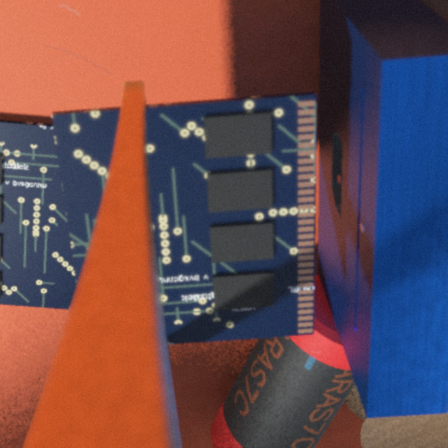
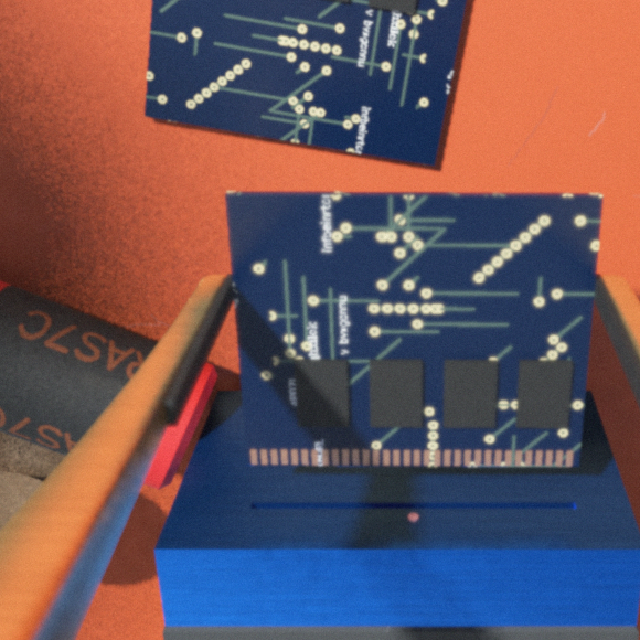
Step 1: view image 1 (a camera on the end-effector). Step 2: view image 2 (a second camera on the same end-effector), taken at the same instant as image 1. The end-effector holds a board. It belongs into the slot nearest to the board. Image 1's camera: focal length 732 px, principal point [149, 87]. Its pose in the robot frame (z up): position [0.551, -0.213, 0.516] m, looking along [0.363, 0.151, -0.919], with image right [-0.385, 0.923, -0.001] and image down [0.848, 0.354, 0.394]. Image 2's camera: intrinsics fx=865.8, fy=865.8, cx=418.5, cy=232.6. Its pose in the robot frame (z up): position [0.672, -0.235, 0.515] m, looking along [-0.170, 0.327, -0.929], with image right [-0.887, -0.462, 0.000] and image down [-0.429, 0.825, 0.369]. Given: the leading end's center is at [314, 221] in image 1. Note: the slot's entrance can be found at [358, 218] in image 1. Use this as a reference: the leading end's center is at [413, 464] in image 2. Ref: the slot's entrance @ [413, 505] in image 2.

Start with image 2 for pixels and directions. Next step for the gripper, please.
It's lined up and straight, so push it straight in.
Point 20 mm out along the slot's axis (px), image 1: [272, 224]
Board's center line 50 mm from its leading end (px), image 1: [100, 237]
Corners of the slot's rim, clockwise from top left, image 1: [361, 89], [364, 93], [356, 330], [354, 324]
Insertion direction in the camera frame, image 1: [1.00, -0.08, -0.03]
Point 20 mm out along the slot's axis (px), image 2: [413, 421]
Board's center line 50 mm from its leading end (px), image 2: [414, 230]
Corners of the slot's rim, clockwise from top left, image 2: [256, 502], [570, 502], [572, 508], [254, 508]
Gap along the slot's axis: 10.2 mm
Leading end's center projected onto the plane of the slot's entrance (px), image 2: [413, 506]
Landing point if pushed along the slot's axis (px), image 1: [359, 218]
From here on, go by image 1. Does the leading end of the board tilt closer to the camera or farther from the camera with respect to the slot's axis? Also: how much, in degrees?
Farther, 0.7 degrees
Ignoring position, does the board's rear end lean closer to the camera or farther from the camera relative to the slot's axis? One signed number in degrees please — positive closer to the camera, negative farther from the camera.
+0.7
